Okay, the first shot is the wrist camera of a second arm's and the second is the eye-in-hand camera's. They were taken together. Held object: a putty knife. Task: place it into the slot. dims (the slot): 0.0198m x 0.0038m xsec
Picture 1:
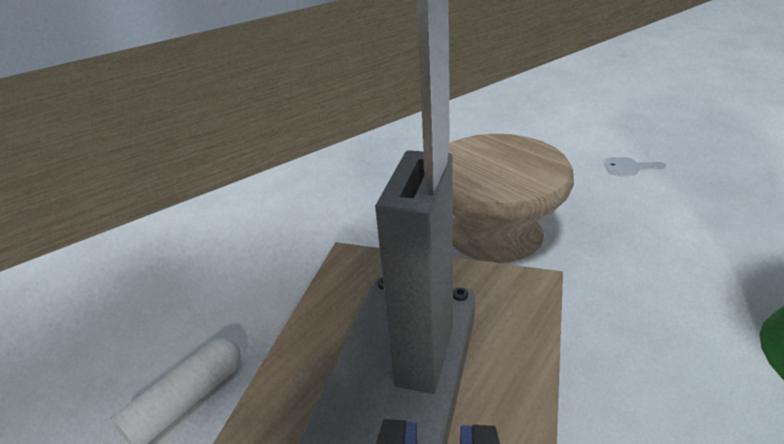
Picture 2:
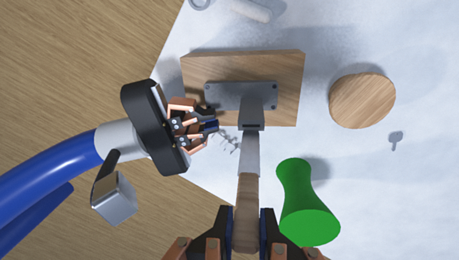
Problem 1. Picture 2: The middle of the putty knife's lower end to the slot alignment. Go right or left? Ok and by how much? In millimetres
Left, 0.1 mm
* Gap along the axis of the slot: 0.3 mm
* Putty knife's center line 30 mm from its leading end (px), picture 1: (435, 63)
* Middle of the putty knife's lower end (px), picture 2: (251, 130)
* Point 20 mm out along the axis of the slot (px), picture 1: (412, 105)
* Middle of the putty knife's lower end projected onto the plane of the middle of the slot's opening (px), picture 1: (438, 179)
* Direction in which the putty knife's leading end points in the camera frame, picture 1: [0.07, 0.80, 0.59]
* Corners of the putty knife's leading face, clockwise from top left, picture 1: (443, 162), (447, 163), (432, 195), (428, 195)
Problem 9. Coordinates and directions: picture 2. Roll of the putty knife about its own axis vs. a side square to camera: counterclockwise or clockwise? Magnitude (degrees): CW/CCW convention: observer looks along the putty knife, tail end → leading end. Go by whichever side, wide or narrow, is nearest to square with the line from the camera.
Counterclockwise, 1°
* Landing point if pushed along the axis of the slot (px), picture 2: (251, 130)
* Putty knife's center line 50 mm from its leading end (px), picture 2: (249, 157)
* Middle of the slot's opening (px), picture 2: (251, 125)
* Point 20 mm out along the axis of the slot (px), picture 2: (250, 134)
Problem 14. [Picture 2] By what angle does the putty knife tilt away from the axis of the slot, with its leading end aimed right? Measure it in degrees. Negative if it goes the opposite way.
+1
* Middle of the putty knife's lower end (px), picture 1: (438, 178)
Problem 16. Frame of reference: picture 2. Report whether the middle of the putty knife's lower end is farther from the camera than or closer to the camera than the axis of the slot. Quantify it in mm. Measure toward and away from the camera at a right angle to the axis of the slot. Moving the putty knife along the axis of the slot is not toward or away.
Farther, 5.8 mm
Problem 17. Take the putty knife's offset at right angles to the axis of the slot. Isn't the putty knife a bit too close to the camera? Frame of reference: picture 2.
No
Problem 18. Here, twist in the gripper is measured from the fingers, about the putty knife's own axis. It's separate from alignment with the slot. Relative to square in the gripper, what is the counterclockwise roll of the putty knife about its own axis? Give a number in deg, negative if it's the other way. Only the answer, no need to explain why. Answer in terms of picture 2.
0
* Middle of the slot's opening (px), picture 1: (416, 177)
